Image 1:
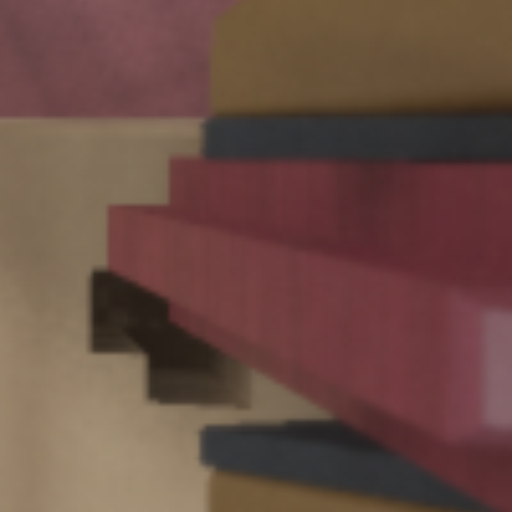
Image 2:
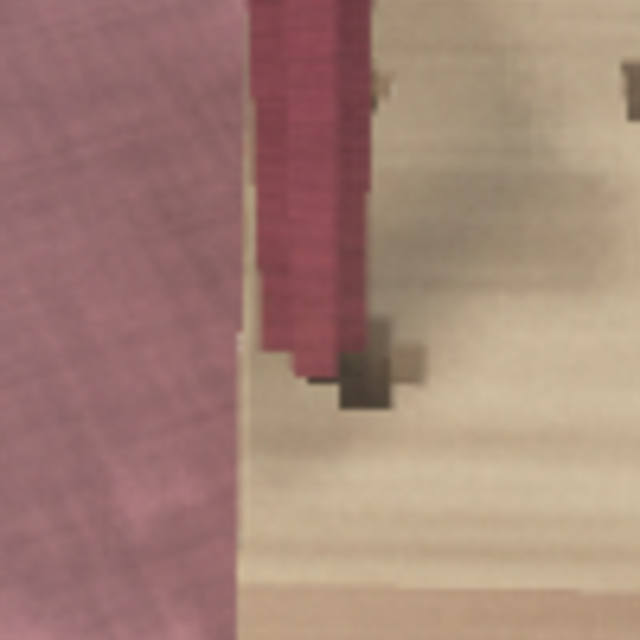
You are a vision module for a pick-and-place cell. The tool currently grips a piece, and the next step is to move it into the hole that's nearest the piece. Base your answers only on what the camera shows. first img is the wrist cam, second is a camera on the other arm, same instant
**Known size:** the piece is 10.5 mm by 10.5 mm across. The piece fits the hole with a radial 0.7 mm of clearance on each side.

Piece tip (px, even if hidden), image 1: [207, 238]
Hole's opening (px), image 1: [200, 315]
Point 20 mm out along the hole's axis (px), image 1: [259, 359]
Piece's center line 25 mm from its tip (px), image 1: [284, 259]
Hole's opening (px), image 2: [366, 362]
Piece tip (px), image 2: [313, 338]
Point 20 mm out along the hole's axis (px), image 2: [377, 230]
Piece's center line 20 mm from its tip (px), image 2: [312, 203]
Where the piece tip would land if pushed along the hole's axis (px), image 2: [312, 364]
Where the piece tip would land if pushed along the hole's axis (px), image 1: [196, 233]

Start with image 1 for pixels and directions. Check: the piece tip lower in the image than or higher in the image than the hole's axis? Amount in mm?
Higher, 5.5 mm

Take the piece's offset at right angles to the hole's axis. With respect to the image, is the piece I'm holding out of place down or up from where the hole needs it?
up

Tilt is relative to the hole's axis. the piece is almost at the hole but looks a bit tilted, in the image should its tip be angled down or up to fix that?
its tip should be angled up.

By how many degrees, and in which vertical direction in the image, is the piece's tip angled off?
2° down

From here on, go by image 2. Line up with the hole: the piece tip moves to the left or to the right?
Right

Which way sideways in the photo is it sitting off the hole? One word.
left
